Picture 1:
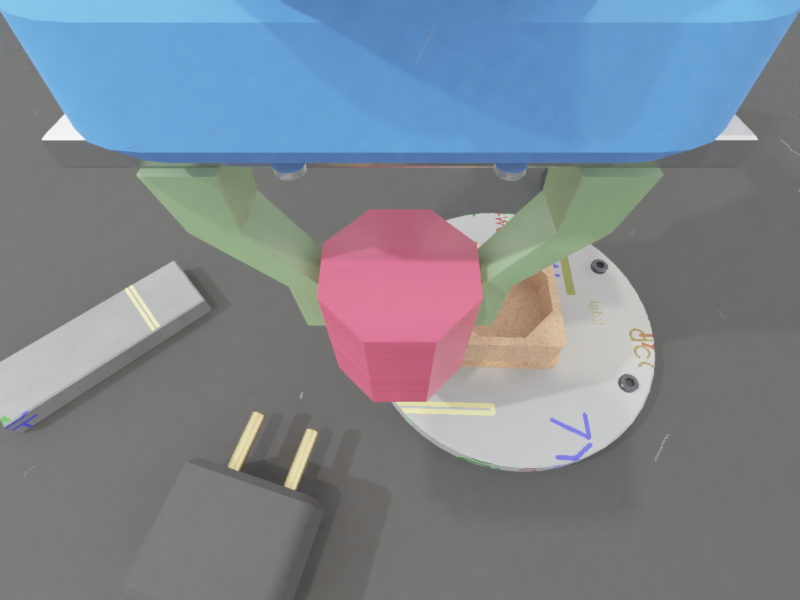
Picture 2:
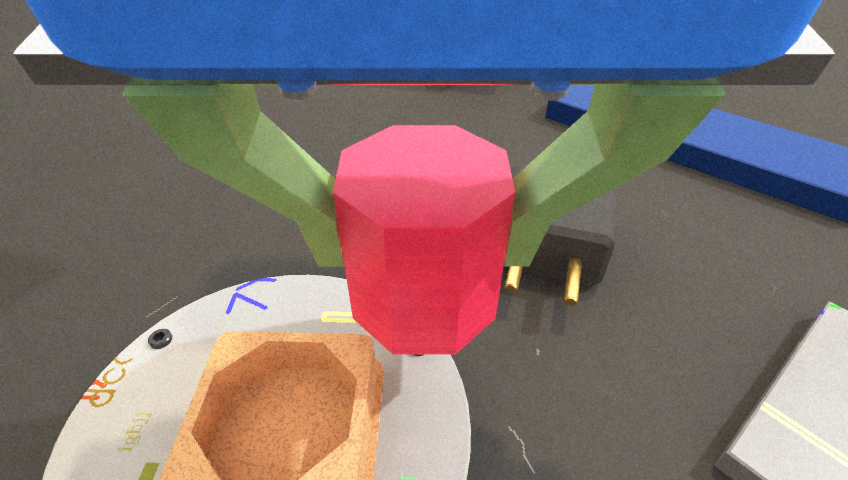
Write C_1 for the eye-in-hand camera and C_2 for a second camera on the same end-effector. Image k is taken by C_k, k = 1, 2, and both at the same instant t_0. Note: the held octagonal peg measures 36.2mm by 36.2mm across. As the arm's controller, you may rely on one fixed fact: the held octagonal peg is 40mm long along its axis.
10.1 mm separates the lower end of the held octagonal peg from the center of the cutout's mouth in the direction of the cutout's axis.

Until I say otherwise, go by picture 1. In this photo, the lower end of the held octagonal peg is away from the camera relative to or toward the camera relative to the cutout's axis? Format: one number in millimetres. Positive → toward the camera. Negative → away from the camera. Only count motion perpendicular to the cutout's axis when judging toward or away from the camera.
34
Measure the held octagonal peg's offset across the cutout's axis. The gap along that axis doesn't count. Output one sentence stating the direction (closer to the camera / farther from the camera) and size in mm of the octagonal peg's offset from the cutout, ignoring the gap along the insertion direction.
The octagonal peg is 34 mm closer to the camera.
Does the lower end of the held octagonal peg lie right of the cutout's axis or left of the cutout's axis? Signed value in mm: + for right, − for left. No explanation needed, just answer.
-28
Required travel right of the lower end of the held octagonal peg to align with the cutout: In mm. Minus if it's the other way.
28
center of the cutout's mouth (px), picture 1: (498, 291)
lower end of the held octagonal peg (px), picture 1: (400, 344)
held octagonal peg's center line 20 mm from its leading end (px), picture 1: (400, 312)
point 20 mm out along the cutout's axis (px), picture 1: (510, 257)
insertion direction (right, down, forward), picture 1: [0.00, 0.51, 0.86]
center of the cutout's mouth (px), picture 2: (277, 404)
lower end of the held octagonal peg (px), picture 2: (424, 296)
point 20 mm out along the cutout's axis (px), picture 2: (258, 357)
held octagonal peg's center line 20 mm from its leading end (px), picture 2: (424, 241)
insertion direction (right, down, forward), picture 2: [0.00, 0.73, 0.68]
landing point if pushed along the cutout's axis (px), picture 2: (424, 319)
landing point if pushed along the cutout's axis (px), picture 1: (400, 357)
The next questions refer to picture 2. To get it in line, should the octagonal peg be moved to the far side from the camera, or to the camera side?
To the camera side, 17 mm.
